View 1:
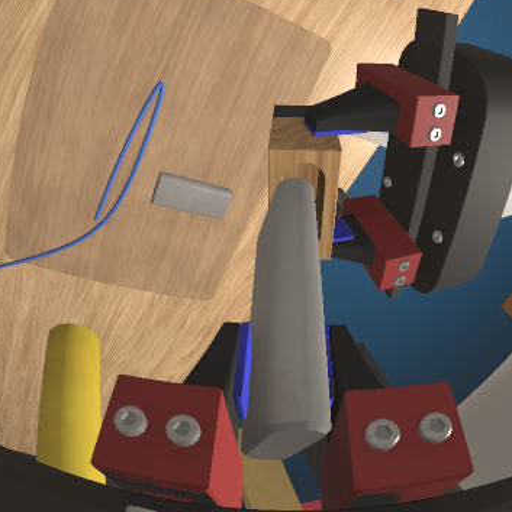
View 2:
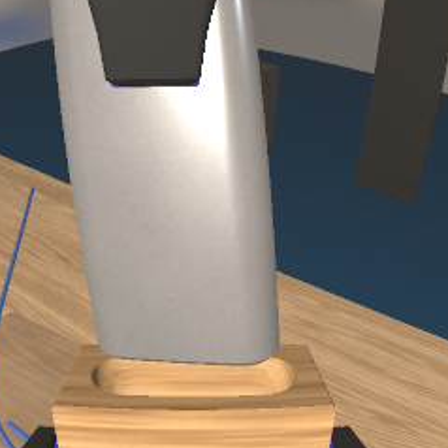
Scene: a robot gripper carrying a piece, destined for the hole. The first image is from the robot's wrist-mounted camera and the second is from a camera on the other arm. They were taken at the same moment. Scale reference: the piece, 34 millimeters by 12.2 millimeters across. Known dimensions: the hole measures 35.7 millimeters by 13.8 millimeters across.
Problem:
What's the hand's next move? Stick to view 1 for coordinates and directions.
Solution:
Swing the piece's back end 6.1 degrees towards the camera, pivoting on its tip. Twist it 16.2 degrees counterclockwise, as seen from its back end. Move the piece 6.0 mm right and 1.1 mm towards the camera. Then guide it straight in.
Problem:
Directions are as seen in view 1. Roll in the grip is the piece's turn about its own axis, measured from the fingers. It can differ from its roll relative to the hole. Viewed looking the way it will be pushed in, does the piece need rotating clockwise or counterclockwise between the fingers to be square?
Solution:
counterclockwise
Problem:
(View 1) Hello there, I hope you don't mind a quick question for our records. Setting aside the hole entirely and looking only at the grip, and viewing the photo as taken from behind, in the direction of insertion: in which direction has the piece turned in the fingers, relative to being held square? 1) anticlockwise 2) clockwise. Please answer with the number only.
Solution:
2
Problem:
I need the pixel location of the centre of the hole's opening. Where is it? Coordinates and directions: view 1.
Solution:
(302, 210)
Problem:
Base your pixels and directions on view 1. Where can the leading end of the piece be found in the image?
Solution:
(284, 216)
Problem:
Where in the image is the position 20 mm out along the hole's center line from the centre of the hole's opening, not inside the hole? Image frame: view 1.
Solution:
(303, 249)
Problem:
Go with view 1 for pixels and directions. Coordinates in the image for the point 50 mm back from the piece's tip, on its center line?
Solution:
(281, 354)
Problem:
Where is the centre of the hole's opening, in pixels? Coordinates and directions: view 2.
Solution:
(193, 374)
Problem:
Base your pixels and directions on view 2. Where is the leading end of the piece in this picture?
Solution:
(186, 350)
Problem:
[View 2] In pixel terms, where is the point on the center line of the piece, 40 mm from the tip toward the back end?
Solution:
(159, 126)
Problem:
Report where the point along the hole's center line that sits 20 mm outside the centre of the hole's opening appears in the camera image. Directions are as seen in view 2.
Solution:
(193, 264)
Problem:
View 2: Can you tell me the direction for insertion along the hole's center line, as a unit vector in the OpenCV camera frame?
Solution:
[0.00, 0.98, 0.21]
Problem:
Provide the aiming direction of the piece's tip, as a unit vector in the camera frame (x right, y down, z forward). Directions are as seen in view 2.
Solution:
[0.11, 0.97, 0.21]
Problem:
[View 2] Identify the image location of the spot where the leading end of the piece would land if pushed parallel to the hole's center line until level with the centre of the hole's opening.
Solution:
(186, 358)
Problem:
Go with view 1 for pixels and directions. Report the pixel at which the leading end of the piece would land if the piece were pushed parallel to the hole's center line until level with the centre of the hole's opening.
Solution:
(284, 213)
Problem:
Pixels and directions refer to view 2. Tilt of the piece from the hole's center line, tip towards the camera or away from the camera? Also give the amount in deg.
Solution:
away, 0.4 degrees
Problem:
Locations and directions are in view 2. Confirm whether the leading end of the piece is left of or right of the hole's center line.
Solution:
left
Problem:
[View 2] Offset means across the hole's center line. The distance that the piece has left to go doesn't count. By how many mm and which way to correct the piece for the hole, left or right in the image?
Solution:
1.2 mm right
